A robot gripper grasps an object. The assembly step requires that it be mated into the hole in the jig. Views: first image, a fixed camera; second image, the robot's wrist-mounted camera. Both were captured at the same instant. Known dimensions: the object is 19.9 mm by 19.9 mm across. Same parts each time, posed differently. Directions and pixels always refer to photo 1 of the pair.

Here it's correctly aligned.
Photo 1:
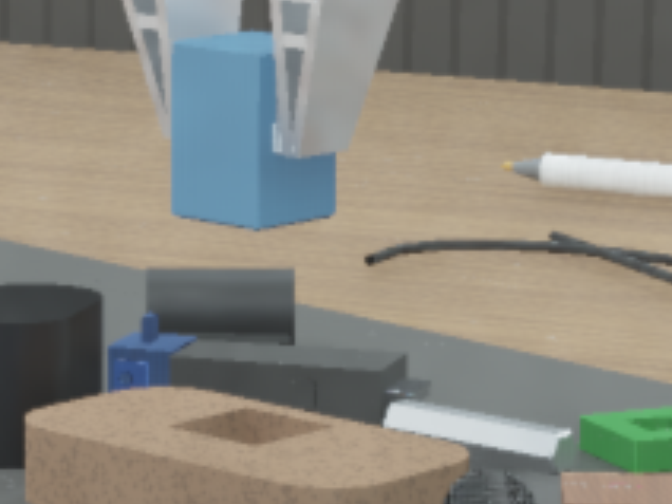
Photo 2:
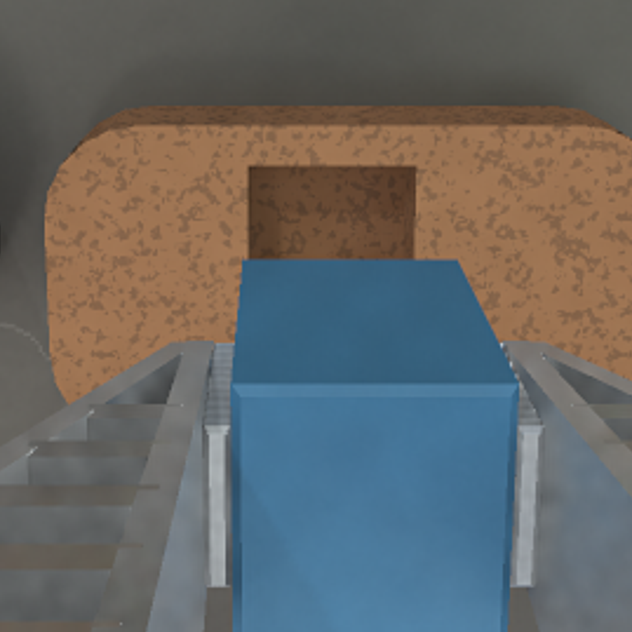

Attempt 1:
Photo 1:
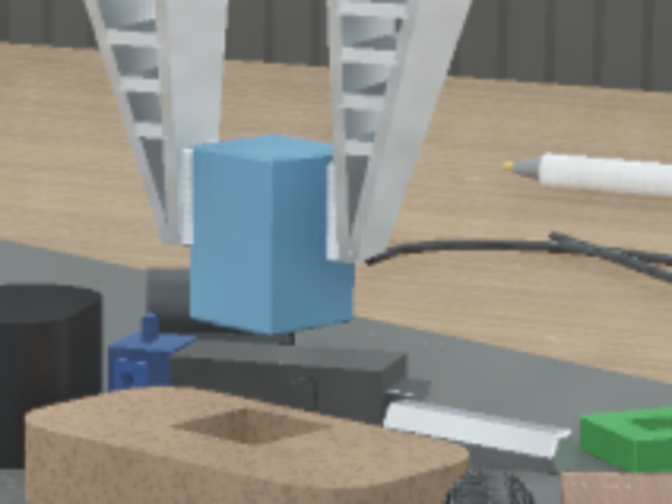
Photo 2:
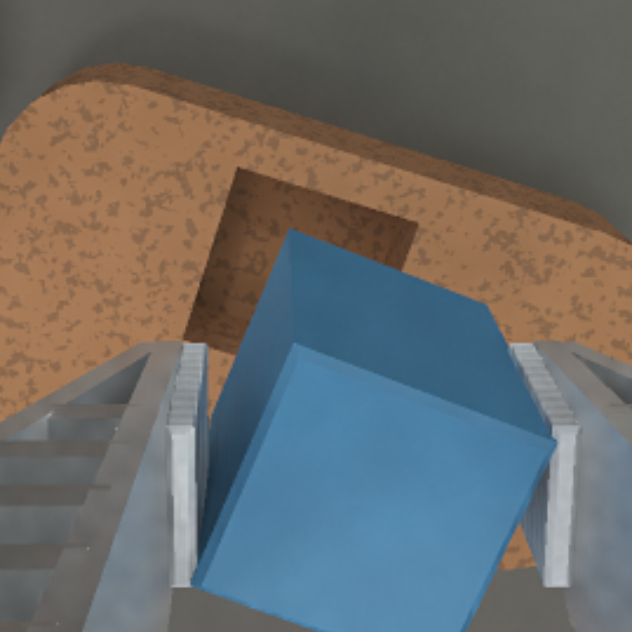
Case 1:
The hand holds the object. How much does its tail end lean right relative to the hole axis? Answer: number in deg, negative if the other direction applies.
0
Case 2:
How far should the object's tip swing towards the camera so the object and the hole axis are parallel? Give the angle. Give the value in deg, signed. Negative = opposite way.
0
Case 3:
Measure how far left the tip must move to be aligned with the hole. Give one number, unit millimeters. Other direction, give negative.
3.4
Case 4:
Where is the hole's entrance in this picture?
(250, 426)
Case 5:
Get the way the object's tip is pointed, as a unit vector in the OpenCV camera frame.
[-0.02, 0.97, 0.24]

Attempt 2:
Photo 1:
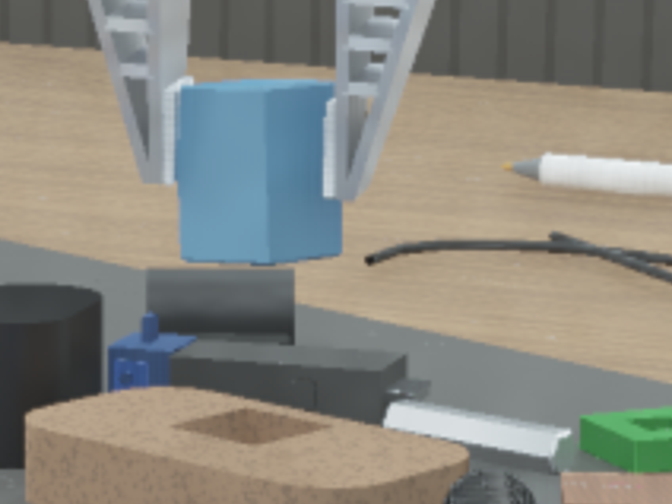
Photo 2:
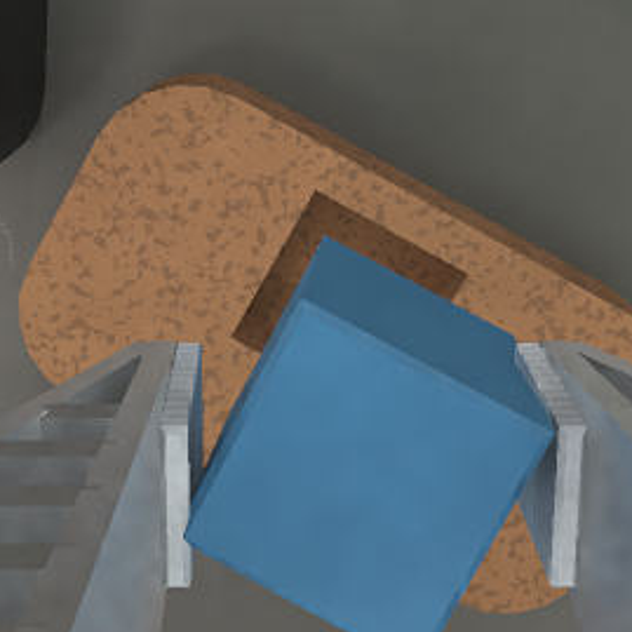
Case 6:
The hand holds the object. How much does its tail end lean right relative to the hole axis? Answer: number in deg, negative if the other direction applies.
-2
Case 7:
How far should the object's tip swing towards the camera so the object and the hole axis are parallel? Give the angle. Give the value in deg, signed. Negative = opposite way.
-5
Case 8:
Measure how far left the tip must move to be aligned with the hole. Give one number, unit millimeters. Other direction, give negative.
1.6
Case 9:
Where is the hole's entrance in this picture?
(250, 426)
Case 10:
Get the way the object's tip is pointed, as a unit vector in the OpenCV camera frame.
[0.02, 0.99, 0.15]
